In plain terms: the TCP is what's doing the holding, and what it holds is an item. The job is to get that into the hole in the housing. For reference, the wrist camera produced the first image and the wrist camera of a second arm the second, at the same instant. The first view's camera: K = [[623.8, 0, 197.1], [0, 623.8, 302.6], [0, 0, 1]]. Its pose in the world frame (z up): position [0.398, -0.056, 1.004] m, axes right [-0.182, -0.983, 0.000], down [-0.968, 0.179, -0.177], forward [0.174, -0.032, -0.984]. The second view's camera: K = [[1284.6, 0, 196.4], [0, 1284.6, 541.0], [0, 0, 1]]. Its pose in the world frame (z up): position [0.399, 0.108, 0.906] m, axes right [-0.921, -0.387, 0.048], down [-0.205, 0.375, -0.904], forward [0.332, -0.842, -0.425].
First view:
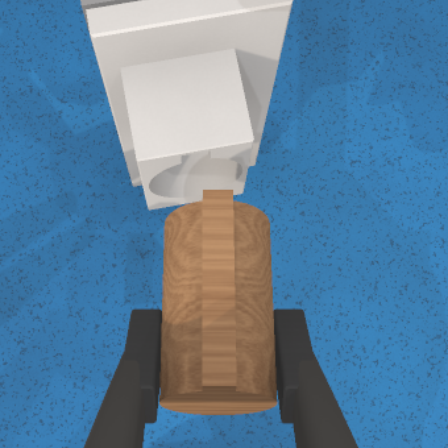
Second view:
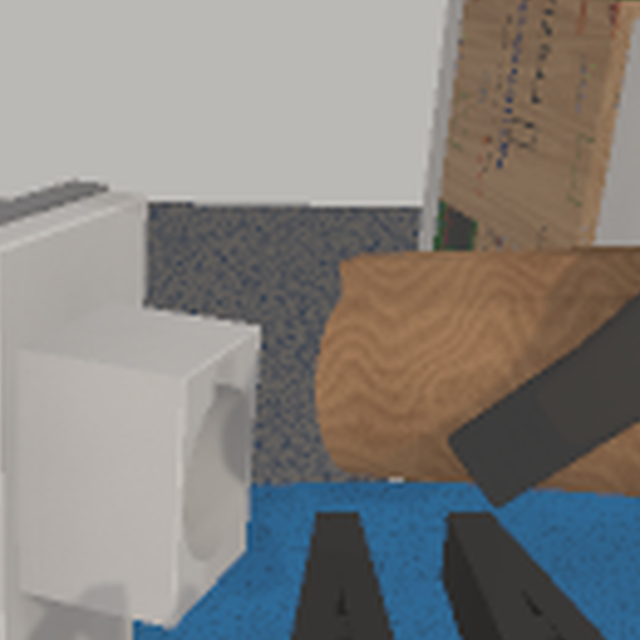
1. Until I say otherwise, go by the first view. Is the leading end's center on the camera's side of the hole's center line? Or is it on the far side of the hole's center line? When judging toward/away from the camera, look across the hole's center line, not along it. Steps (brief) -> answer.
The first view: leading end at (216, 226), hole at (195, 179)
The second view: leading end at (361, 381), hole at (218, 474)
Let g be the gap along the axis, d the offset away from the first view's camera, and s the offset to the right in the first view
s ≈ 3.2 mm
In the first view it looks 12.9 mm out along the axis: 0.93 g + 0.36 d = 12.9
In the second view it looks -17.5 mm across the axis (down is positive): 0.88 d - 0.47 s = -17.5
Solving: g = 20.9 mm, d = -18.2 mm
Answer: Camera's side
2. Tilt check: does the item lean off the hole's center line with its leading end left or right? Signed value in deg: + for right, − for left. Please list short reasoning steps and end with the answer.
Leading end at (216, 226)
30 mm back along its center line: (217, 336)
If it were straight, that would be at (239, 339)
The difference has a component of 20.4 px left
At about 4.04 px/mm, that's 20.4 / 4.04 = 5.0 mm
Its back end leans asin(5.0 / 30) = 10° that way, so its leading end points right
Answer: 10
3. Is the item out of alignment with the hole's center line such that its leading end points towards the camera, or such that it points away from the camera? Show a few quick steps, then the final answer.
If it were straight, the item would be seen about 73° from end-on
It's seen about 62° from end-on
Its back end leans 73 - 62 = 11° towards the camera, so its leading end points away from the camera
Answer: Away
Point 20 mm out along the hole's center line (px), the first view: (208, 243)
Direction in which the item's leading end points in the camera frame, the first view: [0.01, -0.93, 0.36]
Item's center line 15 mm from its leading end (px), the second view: (456, 384)
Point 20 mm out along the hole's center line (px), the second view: (340, 498)
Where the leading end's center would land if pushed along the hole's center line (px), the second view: (229, 359)
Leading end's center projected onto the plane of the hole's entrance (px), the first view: (202, 152)
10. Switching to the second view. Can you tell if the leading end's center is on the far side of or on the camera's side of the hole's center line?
Camera's side
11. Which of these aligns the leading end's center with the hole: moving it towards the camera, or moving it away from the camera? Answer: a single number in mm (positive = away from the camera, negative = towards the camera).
4.8
